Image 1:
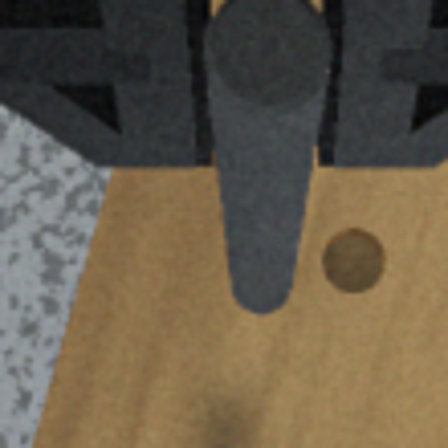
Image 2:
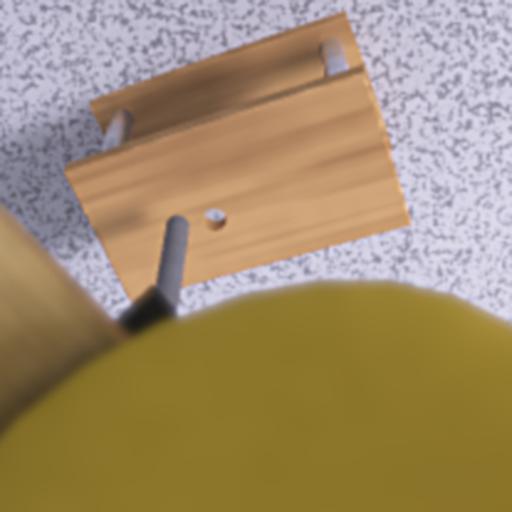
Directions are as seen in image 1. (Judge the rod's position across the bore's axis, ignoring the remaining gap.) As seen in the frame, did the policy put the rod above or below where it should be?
Below
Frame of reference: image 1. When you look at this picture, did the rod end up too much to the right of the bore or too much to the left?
left
